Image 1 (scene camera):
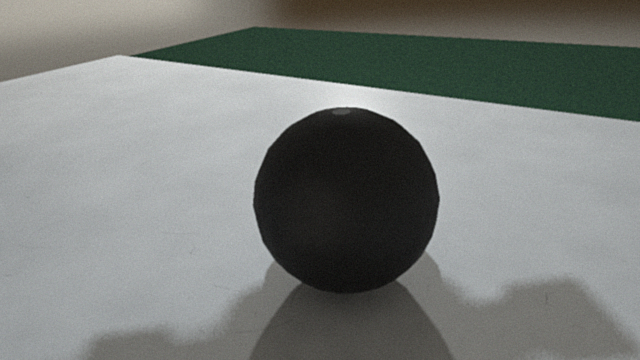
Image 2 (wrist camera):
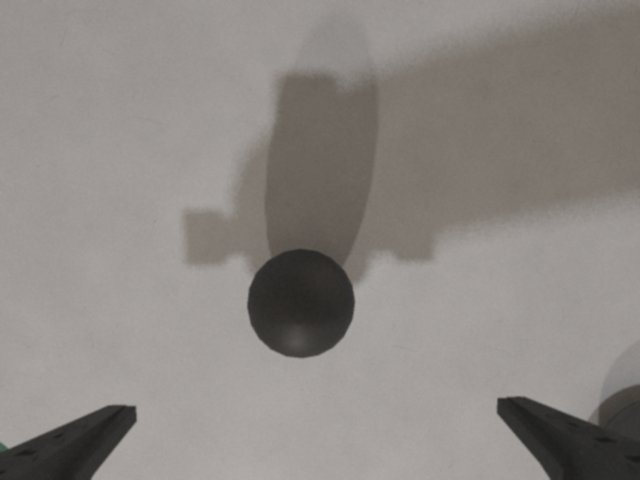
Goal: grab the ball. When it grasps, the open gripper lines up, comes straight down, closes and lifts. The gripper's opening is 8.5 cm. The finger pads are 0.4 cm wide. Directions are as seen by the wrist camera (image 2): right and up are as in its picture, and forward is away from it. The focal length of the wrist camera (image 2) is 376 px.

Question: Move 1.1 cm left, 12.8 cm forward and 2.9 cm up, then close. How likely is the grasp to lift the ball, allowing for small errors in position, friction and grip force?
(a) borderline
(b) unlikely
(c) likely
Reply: b
